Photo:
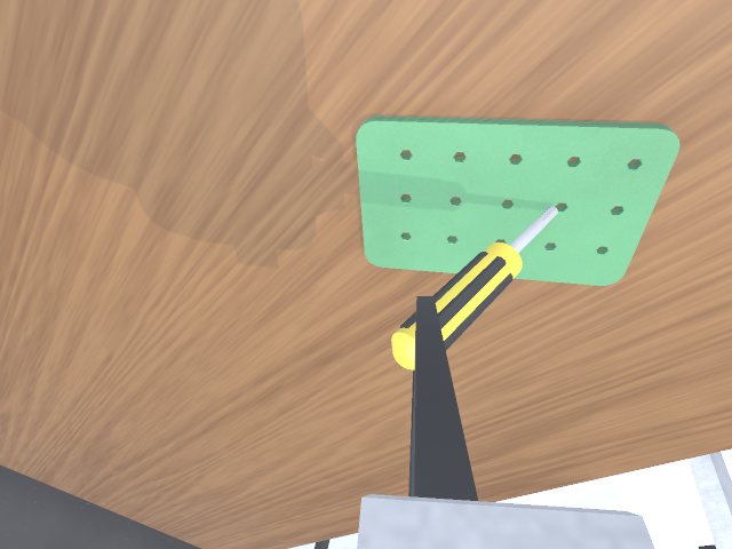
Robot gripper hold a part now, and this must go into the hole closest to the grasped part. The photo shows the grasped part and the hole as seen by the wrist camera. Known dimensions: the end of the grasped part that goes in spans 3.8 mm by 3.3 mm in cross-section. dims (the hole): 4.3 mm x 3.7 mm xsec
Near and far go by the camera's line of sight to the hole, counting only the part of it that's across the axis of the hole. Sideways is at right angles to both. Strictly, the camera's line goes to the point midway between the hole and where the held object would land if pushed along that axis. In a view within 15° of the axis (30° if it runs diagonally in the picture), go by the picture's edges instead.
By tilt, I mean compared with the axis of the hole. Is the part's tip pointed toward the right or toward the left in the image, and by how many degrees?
Toward the right, 29°

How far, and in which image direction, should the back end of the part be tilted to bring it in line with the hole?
29° to the right

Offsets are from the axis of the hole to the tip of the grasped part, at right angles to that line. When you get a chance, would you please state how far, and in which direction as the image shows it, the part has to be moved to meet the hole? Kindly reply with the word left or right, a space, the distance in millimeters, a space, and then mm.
right 3 mm
